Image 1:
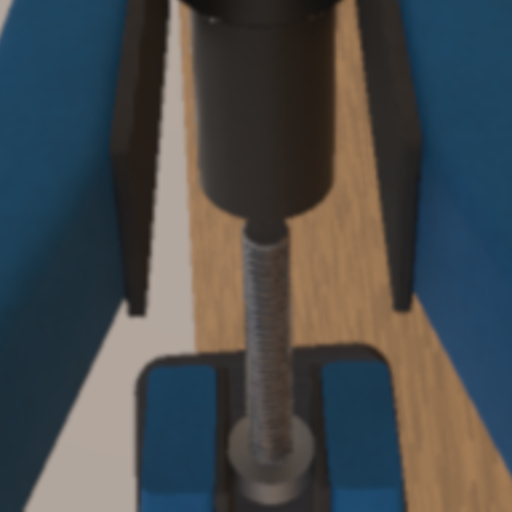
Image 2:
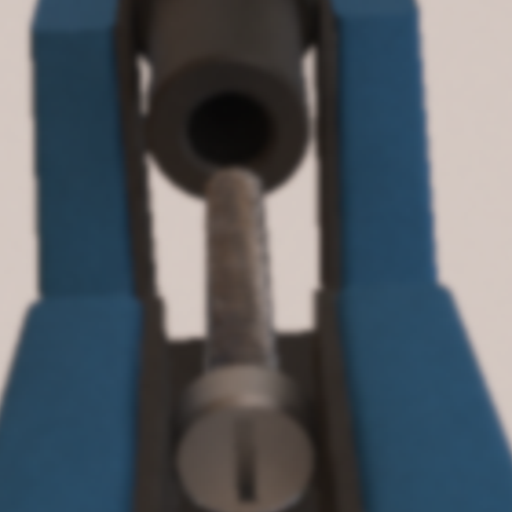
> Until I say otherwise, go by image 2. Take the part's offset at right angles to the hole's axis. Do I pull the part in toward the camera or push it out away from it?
Pull it in toward the camera, 3.1 mm.

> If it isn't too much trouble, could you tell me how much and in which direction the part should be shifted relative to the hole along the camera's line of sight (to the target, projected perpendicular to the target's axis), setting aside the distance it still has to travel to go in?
3.1 mm toward the camera
